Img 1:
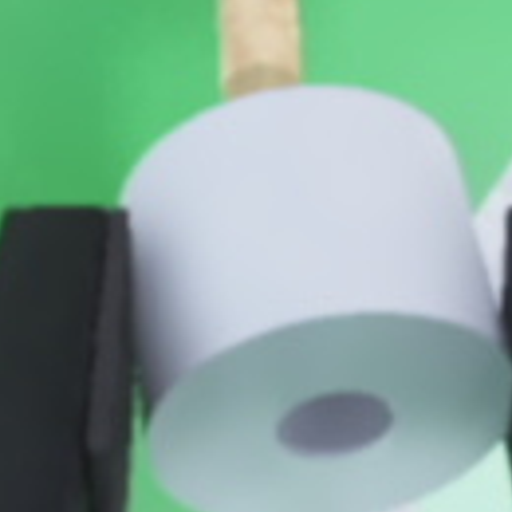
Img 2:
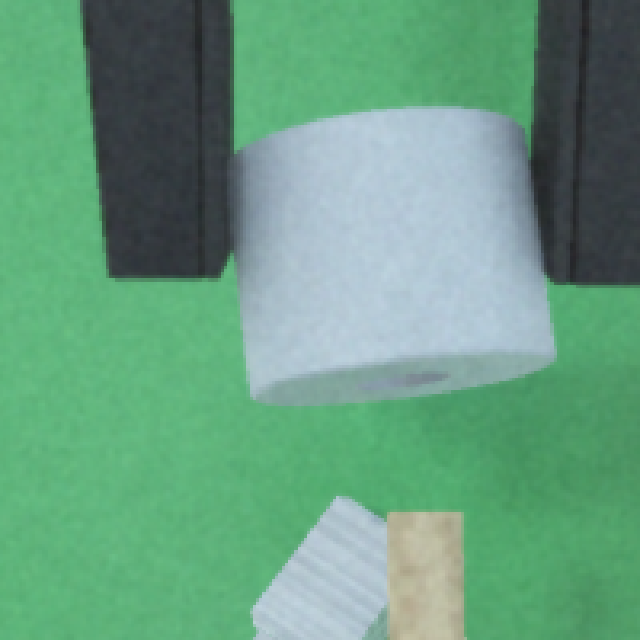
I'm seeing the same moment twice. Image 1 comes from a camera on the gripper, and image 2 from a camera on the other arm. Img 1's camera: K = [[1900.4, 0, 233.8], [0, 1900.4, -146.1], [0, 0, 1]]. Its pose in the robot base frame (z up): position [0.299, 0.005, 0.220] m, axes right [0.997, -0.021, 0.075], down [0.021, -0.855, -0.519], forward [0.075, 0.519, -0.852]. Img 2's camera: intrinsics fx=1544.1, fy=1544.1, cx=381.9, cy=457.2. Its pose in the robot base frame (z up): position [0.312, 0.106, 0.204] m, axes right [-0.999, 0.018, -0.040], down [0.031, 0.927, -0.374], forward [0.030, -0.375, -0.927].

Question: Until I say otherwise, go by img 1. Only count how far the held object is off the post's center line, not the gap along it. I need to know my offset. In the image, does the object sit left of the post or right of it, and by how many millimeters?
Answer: Right of it, 1.5 mm

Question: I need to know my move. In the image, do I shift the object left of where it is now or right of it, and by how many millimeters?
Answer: Left of it, 1.5 mm

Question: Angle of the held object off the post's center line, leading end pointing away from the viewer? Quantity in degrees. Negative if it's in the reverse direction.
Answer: -1

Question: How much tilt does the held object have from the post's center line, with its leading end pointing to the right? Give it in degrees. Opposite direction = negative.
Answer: -6
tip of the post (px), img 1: (261, 90)
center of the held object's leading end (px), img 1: (288, 199)
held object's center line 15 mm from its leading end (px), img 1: (324, 378)
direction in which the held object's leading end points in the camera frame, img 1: [-0.14, -0.65, 0.75]
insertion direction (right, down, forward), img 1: [-0.03, -0.65, 0.76]
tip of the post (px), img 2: (424, 512)
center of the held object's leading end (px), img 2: (403, 381)
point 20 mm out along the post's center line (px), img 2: (420, 265)
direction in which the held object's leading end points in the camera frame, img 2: [0.12, 0.99, -0.07]
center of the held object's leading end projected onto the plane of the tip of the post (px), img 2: (405, 513)
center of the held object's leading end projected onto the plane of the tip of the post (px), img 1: (281, 89)

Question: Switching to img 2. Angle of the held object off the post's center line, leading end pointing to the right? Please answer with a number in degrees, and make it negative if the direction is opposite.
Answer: 6

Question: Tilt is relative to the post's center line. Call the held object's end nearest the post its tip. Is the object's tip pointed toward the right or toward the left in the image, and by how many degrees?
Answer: Toward the right, 6°
